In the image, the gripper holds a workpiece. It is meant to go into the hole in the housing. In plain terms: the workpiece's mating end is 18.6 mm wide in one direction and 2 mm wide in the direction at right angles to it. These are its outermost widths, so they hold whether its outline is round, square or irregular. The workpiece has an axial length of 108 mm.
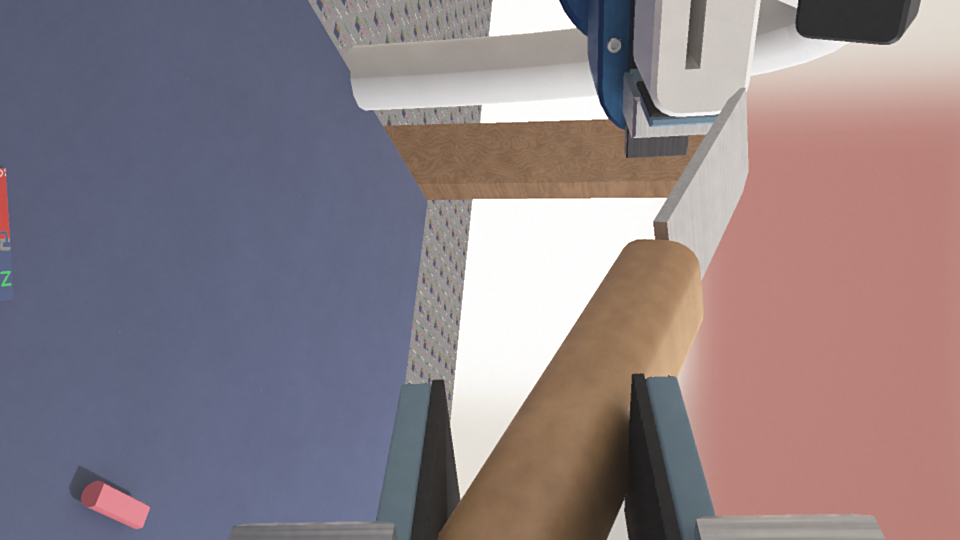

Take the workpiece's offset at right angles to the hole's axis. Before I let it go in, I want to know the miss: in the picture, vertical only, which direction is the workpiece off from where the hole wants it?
Down
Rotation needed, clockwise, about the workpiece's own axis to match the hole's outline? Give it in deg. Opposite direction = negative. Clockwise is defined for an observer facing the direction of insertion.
+9
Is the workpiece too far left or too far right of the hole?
left
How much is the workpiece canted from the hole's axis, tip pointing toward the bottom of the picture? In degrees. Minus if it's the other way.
-4
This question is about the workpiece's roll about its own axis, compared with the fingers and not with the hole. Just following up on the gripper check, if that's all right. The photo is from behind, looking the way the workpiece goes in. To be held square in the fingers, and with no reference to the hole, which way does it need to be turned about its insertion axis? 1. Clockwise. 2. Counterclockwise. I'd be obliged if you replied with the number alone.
1
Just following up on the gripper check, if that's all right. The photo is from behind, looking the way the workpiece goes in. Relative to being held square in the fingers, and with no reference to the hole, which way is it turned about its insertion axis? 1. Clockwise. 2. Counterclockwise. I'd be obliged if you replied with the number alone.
2
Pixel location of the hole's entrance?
(696, 29)
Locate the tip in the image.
(744, 130)
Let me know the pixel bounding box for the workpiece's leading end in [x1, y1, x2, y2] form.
[740, 87, 748, 170]
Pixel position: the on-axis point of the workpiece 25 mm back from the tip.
(712, 190)
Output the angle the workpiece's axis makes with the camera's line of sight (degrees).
26°
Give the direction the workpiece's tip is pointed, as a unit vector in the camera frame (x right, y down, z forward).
[0.47, -0.54, 0.70]
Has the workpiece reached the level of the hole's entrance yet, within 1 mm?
No
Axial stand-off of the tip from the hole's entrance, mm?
53 mm
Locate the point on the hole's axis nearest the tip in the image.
(756, 106)
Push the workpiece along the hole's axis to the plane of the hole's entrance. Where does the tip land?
(688, 48)
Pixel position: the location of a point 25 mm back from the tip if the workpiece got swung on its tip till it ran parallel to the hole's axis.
(785, 190)
